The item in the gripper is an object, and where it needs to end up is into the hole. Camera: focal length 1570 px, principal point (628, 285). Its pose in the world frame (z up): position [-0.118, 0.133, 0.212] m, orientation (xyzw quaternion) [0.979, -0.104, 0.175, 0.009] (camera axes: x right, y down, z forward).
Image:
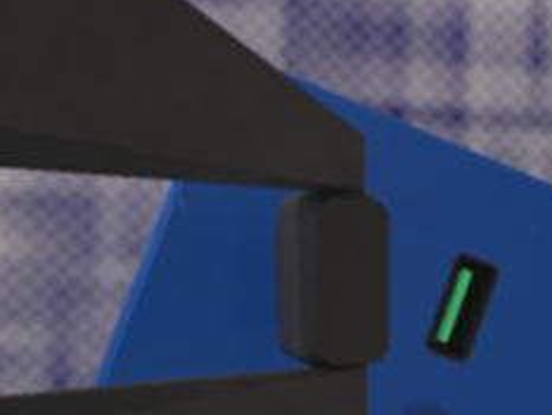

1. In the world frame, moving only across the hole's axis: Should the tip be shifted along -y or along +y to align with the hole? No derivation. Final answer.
-y

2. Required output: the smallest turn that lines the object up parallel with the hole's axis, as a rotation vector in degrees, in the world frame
[-3, -2, 0]

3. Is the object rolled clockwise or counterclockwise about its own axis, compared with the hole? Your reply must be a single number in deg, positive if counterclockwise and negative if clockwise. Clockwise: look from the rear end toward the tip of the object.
21

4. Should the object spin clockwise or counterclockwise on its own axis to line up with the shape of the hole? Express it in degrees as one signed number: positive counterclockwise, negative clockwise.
-21

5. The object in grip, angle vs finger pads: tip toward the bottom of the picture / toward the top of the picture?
Up

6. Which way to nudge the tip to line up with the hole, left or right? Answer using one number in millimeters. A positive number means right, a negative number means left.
23

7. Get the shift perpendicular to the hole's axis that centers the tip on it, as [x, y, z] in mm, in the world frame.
[22.1, -8.9, 0.0]

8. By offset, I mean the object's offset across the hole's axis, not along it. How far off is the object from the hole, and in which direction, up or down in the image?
4 mm up

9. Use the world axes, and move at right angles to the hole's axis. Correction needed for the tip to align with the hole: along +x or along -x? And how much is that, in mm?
22 mm +x

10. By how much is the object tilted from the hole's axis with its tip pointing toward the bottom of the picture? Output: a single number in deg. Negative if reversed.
-3

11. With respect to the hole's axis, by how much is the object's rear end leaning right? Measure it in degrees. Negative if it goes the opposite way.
2

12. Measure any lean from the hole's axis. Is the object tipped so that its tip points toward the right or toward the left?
Its tip points toward the left.
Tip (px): (294, 273)
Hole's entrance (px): (462, 307)
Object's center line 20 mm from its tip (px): (329, 278)
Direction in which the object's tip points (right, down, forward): [-0.38, -0.03, 0.92]
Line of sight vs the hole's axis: 14°
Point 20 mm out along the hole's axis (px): (503, 307)
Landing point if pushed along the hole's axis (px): (278, 276)
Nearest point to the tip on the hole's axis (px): (488, 307)
